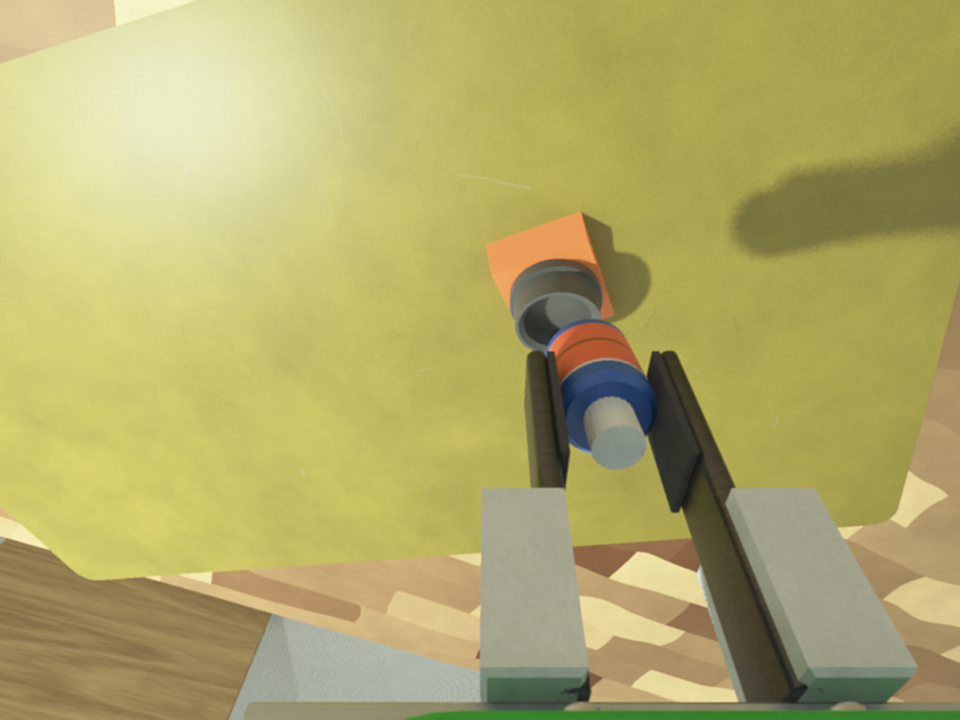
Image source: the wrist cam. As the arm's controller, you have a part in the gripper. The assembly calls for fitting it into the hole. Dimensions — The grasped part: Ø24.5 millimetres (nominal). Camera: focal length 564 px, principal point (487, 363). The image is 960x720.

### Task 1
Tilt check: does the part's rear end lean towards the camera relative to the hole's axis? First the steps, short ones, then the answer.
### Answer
If it were straight, the part would be seen about 46° from end-on
It's seen about 28° from end-on
Its rear end leans 46 - 28 = 18° towards the camera, so its leading end points away from the camera
So: yes
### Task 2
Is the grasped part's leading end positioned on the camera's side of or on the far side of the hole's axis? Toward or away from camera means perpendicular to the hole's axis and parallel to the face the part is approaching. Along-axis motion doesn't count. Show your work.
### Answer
Leading end at (586, 354), hole at (558, 325)
Gap along the axis ≈ 43.3 mm
Pushed straight in, it lands at (573, 265)
Its miss has a component of 57.8 px towards the camera
Scale that way ≈ 2.1 px/mm
Offset = 57.8 / 2.1 = 27.5 mm
So: camera's side
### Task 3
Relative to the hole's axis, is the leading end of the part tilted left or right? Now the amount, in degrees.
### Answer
left, 4°
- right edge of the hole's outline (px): (592, 321)
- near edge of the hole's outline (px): (554, 299)
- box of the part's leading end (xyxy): [551, 322, 621, 384]
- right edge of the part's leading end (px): (621, 348)
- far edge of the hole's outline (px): (561, 349)
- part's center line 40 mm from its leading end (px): (613, 431)
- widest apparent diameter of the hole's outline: 69 px
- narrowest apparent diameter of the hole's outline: 50 px
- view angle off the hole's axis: 43°
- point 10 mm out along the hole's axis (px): (559, 344)
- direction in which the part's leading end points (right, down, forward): [0.00, -0.46, 0.89]
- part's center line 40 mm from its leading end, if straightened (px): (603, 470)
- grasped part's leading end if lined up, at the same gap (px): (567, 414)
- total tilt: 19°
